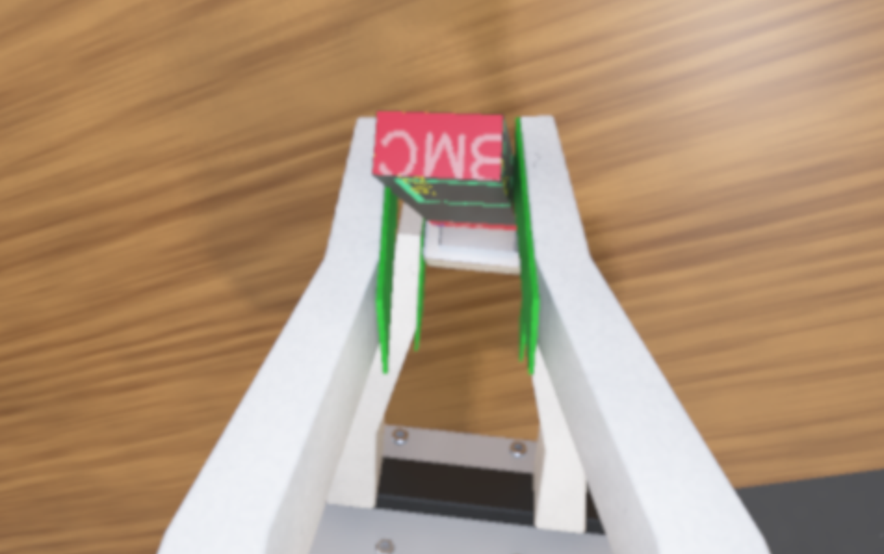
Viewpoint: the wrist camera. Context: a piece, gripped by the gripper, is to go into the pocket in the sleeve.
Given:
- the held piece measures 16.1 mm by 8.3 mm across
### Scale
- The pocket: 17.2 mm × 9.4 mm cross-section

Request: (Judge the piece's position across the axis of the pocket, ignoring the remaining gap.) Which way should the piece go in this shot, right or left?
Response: It should go right.

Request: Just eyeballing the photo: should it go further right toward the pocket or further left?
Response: It should go further right.

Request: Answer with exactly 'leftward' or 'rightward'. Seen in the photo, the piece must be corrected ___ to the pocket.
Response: rightward

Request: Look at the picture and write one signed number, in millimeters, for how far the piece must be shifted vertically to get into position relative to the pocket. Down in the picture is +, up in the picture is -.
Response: +1.2 mm

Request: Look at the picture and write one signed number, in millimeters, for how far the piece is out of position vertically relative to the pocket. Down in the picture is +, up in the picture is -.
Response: -1.2 mm

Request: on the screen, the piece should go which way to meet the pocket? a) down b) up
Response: a

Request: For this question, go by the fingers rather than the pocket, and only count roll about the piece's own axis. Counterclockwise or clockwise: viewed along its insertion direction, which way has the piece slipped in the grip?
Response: It has slipped clockwise in the grip.

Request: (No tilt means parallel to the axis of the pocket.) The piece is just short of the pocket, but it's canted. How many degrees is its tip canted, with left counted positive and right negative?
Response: -6°

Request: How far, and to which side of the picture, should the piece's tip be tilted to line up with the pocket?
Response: 6° to the left

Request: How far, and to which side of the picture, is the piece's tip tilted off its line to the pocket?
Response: 6° to the right
